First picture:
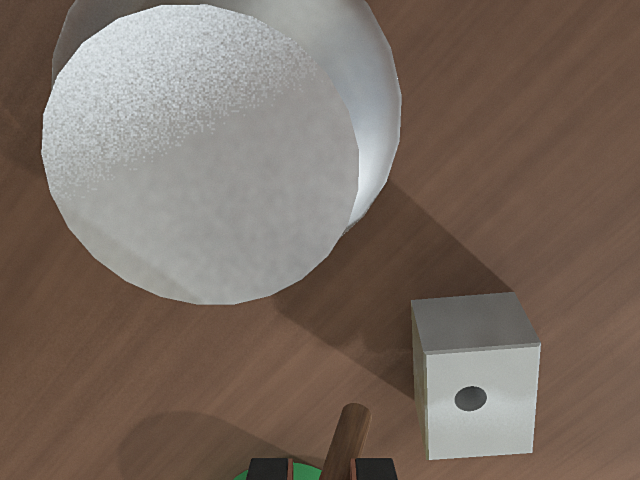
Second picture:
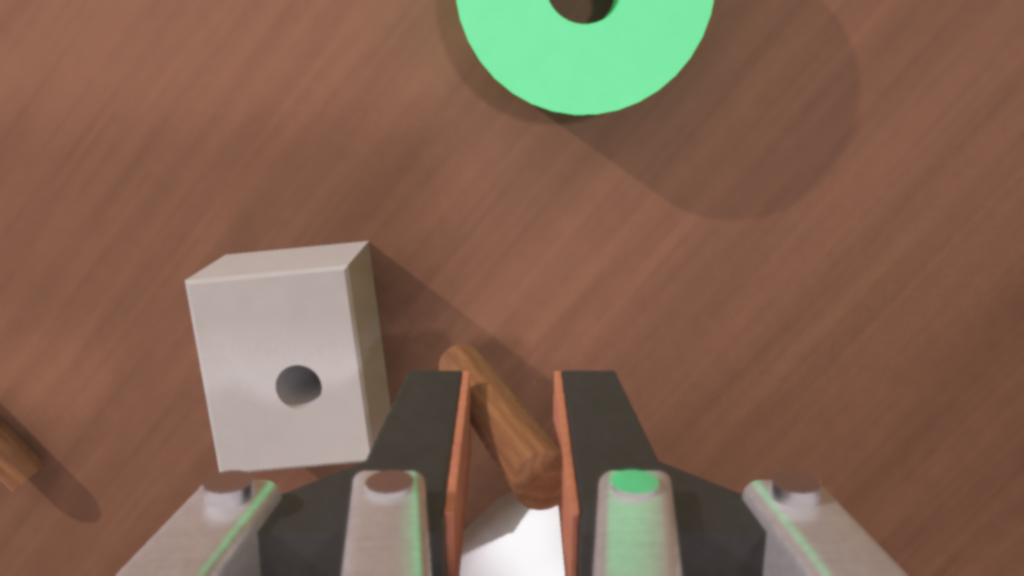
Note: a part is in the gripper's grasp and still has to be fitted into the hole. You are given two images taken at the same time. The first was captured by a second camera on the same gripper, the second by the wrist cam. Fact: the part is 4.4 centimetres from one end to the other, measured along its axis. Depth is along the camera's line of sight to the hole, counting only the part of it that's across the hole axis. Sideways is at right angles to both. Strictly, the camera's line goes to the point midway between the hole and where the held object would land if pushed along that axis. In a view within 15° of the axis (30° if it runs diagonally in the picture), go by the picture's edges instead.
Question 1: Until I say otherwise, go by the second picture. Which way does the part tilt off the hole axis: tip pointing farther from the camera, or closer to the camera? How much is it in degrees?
Farther, 7°

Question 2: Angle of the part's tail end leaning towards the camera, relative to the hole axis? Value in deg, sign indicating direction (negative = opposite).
7

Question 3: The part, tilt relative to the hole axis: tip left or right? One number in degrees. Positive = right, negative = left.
-13

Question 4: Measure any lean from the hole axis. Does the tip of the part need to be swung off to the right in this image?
Yes.

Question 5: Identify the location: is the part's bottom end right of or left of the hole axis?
Right

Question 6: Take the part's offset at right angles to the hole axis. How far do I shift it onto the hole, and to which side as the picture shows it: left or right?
22 mm to the left

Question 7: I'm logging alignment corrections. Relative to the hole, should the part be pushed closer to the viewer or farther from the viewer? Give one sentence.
It should be pushed farther from the viewer.

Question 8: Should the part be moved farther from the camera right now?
Yes
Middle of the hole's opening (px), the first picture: (470, 398)
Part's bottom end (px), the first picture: (356, 415)
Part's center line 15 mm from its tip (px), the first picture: (341, 465)
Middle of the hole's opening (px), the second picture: (298, 387)
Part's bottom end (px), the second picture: (460, 365)
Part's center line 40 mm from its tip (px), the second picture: (534, 467)
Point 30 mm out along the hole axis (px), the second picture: (244, 467)
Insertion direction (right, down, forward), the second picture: [0.00, -0.22, 0.97]
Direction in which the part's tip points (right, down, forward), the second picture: [-0.26, -0.21, 0.94]
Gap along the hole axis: 1 mm
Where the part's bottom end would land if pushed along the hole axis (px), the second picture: (461, 363)
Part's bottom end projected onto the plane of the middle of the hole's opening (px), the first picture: (356, 411)

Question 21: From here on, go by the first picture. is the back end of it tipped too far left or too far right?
left

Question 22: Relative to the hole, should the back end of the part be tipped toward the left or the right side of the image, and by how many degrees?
Toward the right side, 15 degrees

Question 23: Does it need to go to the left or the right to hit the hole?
right

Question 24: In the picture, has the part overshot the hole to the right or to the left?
It has overshot to the left.
